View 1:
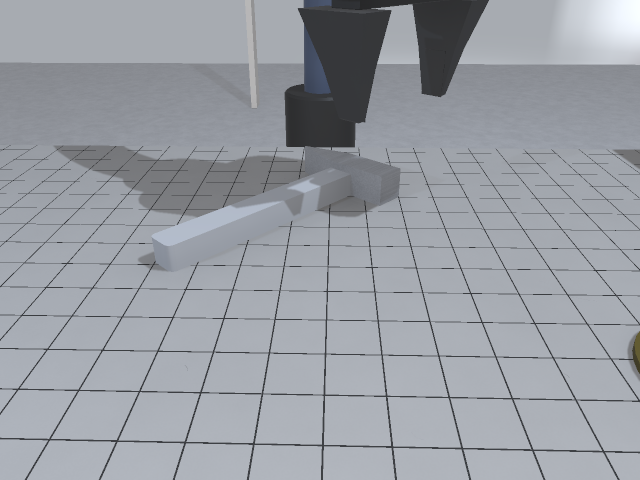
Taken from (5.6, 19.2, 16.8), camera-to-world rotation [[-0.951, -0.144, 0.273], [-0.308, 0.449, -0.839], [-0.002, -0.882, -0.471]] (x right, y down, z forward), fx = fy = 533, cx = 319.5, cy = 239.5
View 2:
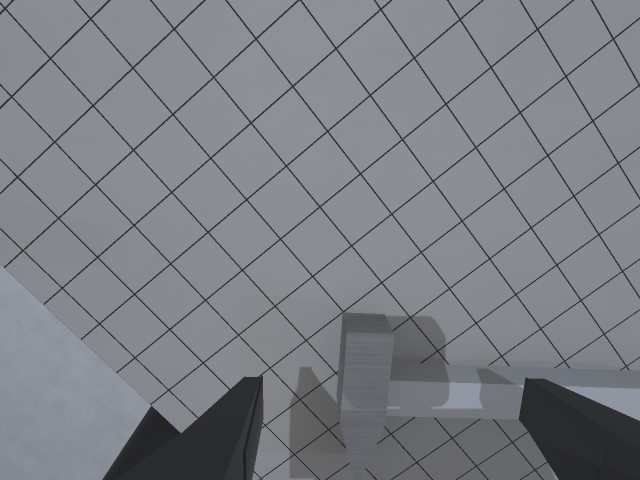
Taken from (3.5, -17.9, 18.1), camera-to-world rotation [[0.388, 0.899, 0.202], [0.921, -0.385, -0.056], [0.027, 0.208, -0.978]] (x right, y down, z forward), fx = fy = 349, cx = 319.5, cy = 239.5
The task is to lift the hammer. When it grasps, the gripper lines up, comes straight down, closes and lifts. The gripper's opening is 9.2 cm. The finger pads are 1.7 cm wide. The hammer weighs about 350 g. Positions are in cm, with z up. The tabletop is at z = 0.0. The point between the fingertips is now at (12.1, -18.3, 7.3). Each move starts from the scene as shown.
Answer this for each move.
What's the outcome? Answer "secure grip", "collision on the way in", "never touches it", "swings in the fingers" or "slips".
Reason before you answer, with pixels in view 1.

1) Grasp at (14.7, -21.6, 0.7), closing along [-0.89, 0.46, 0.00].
Open fingertips: (326, 161) and (411, 189)
Their height above the table: 0.7 cm
Way in: clear.
The fingers overlap it by 1.7 cm from their tips.
They meet a corner or a slope.
That's too steep for friction to hold.
Answer: slips

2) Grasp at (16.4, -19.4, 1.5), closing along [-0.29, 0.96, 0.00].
Open fingertips: (340, 195) and (339, 153)
Their height above the table: 1.5 cm
Way in: clear.
The fingers overlap it by 0.9 cm from their tips.
They meet a corner or a slope.
That's too steep for friction to hold.
Answer: slips

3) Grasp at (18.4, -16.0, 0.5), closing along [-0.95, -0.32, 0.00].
Open fingertips: (242, 197) and (362, 196)
Their height above the table: 0.5 cm
Way in: a finger hits the hammer at (363, 170).
Answer: collision on the way in
